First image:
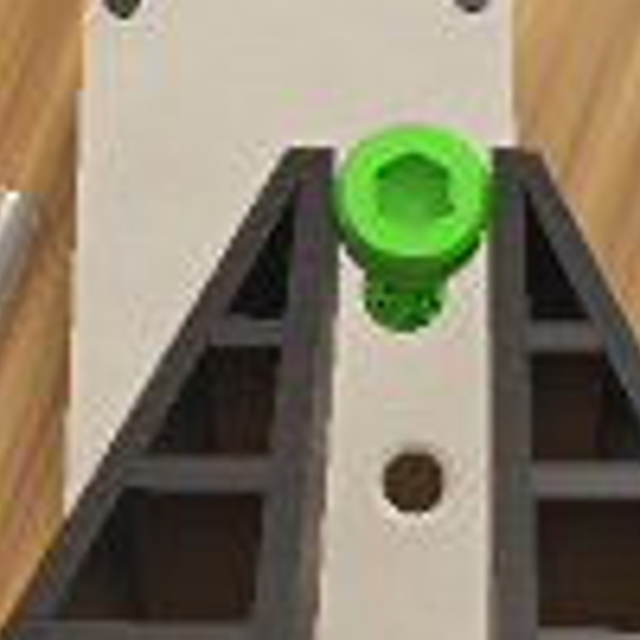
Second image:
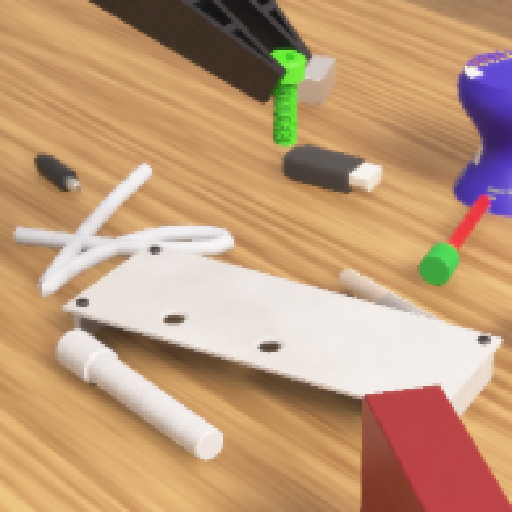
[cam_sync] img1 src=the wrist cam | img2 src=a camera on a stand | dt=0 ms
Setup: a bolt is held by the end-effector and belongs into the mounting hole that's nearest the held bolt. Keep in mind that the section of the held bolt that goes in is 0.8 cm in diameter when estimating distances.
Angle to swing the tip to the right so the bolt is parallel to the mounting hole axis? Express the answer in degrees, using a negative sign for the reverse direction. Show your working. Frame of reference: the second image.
Tip at (284, 141)
30 mm back along its center line: (286, 57)
If it were straight, that would be at (283, 54)
The difference has a component of 2.4 px to the right
At about 3.09 px/mm, that's 2.4 / 3.09 = 0.8 mm
Its upper end leans asin(0.8 / 30) = 2° that way, so its tip points to the left
Final answer: 2

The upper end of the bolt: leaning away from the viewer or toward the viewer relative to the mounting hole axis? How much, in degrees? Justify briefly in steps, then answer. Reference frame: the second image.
If it were straight, the bolt would be seen about 66° from end-on
It's seen about 63° from end-on
Its upper end leans 66 - 63 = 3° toward the viewer, so its tip points away from the viewer
Final answer: toward, 3°

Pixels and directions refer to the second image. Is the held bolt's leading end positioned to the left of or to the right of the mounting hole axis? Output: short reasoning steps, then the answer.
Tip at (284, 141), mounting hole at (269, 344)
Gap along the axis ≈ 81.9 mm
Pushed straight in, it lands at (287, 350)
Its miss has a component of 17.8 px to the right
Scale that way ≈ 2.71 px/mm
Offset = 17.8 / 2.71 = 6.6 mm
Final answer: right

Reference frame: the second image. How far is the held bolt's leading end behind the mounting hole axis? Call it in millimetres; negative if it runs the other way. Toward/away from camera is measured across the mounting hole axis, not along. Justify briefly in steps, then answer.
Tip at (284, 141), mounting hole at (269, 344)
Gap along the axis ≈ 81.9 mm
Pushed straight in, it lands at (287, 350)
Its miss has a component of 5.8 px toward the viewer
Scale that way ≈ 1.4 px/mm
Offset = 5.8 / 1.4 = 4.1 mm
Final answer: -4.1
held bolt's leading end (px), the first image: (404, 293)
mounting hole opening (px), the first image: (413, 481)
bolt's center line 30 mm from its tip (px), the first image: (413, 191)
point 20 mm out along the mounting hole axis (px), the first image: (411, 462)
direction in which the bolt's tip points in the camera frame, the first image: [-0.01, 0.32, 0.95]
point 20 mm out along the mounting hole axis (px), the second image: (268, 297)
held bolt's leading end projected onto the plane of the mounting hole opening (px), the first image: (415, 423)

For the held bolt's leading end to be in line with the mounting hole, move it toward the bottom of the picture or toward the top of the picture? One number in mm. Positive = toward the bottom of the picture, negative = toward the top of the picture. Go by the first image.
7.8

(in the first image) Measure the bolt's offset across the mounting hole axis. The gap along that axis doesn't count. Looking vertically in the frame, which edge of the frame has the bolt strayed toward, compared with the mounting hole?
The top edge
